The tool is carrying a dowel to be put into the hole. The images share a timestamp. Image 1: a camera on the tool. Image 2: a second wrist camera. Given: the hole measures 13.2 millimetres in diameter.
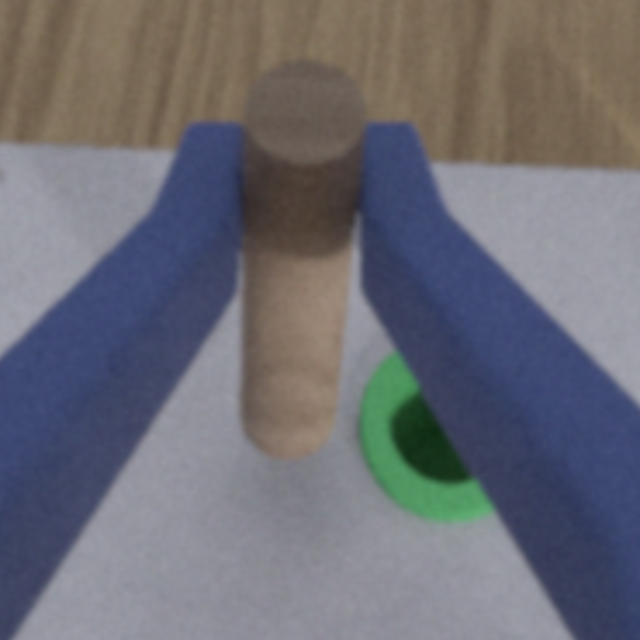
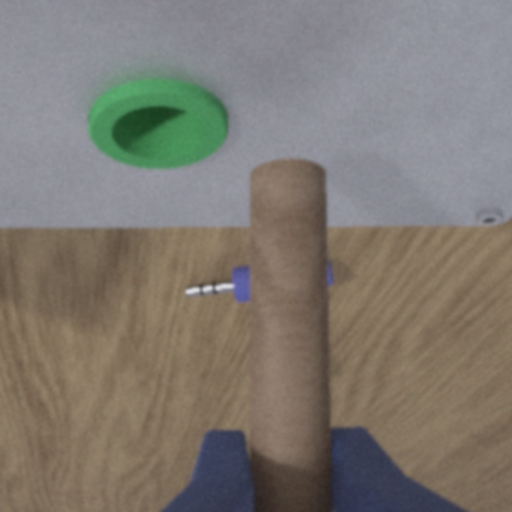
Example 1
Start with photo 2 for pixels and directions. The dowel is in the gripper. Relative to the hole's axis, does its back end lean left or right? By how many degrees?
left, 2°
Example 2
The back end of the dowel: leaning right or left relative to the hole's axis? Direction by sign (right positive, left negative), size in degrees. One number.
-2
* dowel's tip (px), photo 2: (288, 175)
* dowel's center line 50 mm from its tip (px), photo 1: (303, 143)
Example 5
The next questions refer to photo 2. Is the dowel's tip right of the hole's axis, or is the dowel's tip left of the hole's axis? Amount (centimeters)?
right, 1.76 cm
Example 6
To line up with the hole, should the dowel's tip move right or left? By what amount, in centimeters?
left, 1.76 cm
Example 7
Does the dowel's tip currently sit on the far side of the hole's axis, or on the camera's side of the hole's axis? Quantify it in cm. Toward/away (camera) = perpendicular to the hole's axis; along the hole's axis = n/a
camera's side, 0.12 cm
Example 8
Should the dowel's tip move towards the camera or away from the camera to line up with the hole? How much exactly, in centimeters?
away, 0.12 cm
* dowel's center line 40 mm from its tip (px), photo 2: (290, 471)
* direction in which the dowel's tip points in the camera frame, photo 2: [0.02, -0.97, 0.23]
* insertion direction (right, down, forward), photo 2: [-0.02, -0.95, 0.32]
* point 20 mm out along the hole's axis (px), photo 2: (159, 263)
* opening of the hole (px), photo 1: (448, 421)
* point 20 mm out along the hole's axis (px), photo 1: (459, 350)
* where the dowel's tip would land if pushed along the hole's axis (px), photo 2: (284, 122)
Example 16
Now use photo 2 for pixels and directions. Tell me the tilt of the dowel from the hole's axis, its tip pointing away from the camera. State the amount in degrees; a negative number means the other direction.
-5
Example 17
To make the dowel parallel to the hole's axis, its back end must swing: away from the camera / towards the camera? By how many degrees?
towards, 5°
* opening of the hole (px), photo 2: (158, 133)
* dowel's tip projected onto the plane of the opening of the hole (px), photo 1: (288, 438)
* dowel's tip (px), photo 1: (287, 411)
